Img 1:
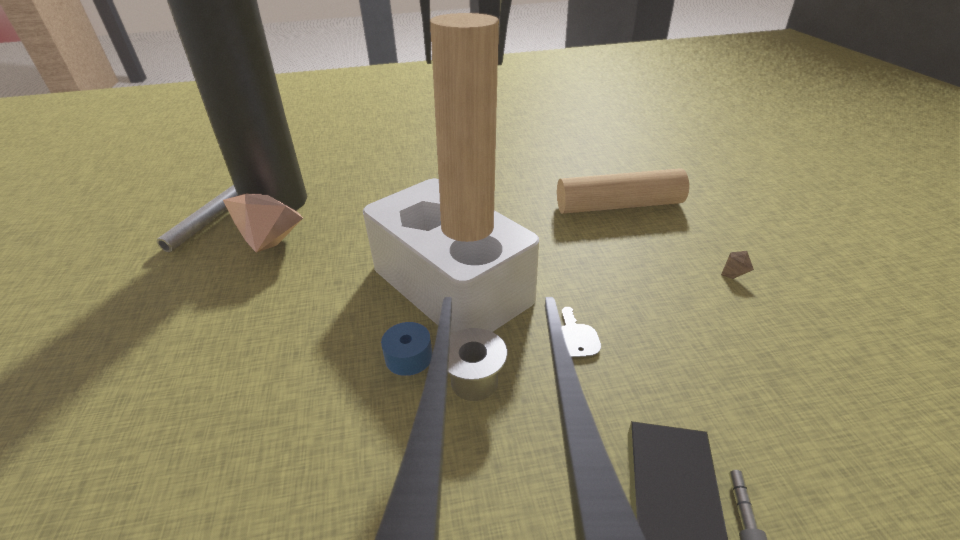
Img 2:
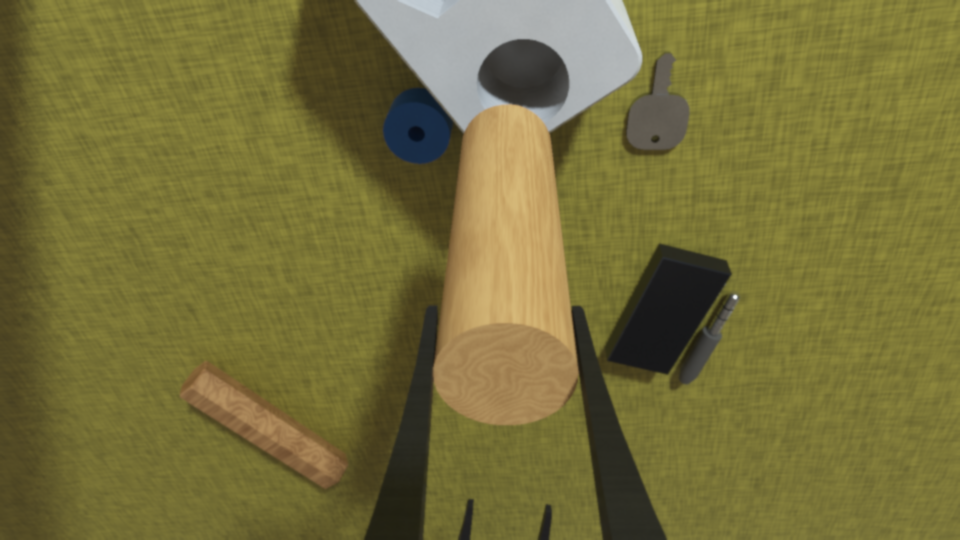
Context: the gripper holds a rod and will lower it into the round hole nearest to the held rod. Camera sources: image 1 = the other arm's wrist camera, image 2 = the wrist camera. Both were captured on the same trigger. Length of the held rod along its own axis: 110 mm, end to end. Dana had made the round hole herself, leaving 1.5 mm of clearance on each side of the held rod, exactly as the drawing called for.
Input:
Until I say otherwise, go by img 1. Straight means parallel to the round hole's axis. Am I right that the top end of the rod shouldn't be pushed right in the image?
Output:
Yes
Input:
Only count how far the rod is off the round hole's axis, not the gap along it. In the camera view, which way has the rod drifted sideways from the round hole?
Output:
To the left
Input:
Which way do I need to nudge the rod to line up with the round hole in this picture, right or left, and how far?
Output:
Right, 4.6 mm
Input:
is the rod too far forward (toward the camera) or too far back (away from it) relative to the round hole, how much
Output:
too far forward, 12.2 mm
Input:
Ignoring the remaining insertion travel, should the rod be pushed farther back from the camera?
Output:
Yes.
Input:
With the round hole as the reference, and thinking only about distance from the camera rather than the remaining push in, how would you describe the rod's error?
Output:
Closer to the camera than the target
